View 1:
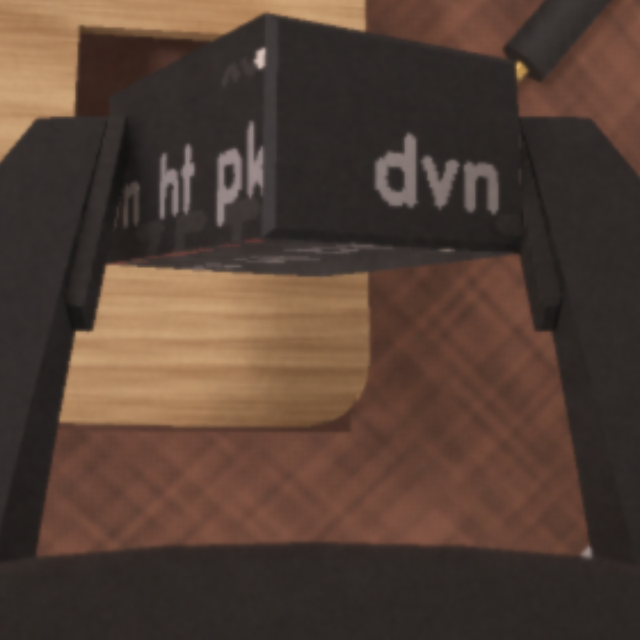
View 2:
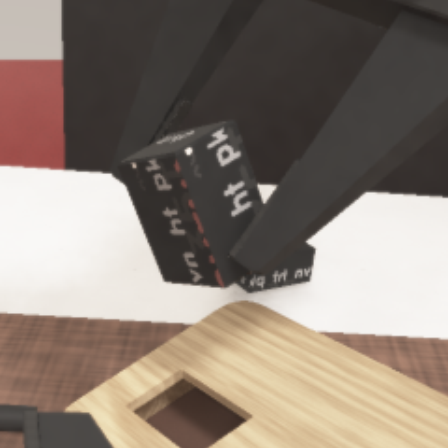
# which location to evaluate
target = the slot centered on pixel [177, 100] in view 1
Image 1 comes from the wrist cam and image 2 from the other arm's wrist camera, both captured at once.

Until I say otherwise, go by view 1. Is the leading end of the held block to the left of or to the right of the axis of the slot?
right

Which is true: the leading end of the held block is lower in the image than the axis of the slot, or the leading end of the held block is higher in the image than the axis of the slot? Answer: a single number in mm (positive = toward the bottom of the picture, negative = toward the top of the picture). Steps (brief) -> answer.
Leading end at (216, 191), slot at (177, 100)
Gap along the axis ≈ 35.9 mm
Pushed straight in, it lands at (183, 230)
Its miss has a component of 129.6 px toward the bottom of the picture
Scale that way ≈ 6.96 px/mm
Offset = 129.6 / 6.96 = 18.6 mm
Final answer: 18.6

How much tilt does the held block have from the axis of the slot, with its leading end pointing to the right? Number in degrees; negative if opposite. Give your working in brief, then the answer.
Leading end at (216, 191)
30 mm back along its center line: (376, 147)
If it were straight, that would be at (263, 134)
The difference has a component of 117.3 px to the right
At about 11.81 px/mm, that's 117.3 / 11.81 = 9.9 mm
Its rear end leans asin(9.9 / 30) = 19° that way, so its leading end points to the left
Final answer: -19

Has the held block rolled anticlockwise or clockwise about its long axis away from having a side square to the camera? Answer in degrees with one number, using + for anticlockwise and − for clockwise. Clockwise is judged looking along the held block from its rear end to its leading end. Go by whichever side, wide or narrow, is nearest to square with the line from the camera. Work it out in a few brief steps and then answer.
Across its leading end, its midline runs from (215, 265) to (218, 119)
Square to the camera, that would run from (236, 262) to (197, 120)
So it's rolled about 18° clockwise
Final answer: -18
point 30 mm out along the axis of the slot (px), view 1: (201, 40)
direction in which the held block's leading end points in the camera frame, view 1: [-0.53, 0.20, 0.83]
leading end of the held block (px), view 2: (219, 270)
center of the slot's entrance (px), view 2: (186, 410)
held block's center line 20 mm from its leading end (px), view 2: (192, 197)
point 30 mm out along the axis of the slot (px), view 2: (169, 327)
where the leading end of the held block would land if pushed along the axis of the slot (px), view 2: (234, 374)
